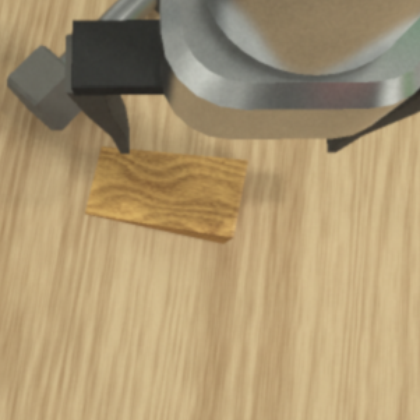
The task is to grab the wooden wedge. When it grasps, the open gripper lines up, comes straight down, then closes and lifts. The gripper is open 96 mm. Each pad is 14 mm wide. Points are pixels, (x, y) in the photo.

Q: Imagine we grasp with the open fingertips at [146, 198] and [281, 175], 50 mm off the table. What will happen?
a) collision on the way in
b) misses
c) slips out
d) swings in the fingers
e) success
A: b
